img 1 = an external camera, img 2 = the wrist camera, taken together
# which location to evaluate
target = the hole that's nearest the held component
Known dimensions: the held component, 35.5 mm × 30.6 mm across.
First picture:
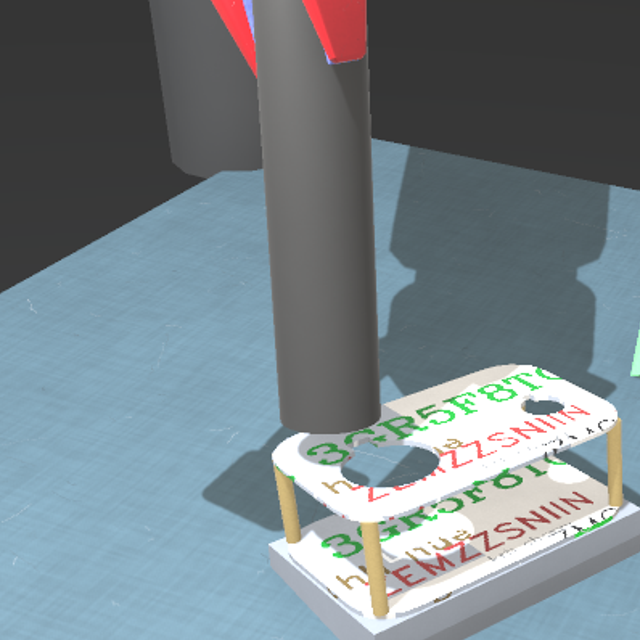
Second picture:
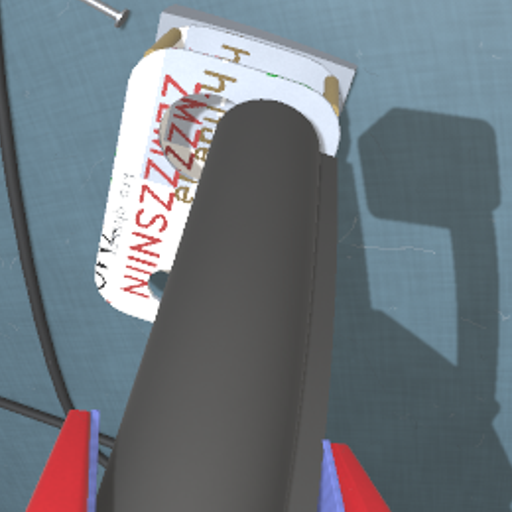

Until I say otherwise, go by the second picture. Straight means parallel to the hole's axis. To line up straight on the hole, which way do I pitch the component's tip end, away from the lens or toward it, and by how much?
Away from the lens, 6°
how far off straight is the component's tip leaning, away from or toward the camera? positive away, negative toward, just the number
-6°
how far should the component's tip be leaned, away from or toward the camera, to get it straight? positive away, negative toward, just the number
+6°
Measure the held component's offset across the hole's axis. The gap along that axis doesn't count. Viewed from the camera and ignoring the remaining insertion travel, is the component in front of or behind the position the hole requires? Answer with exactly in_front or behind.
in_front
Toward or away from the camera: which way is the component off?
Toward the camera
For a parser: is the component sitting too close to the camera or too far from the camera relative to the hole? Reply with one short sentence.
It is too close to the camera.
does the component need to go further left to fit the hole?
yes
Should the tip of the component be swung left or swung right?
It should be swung right.
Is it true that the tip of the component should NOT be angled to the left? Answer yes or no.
yes
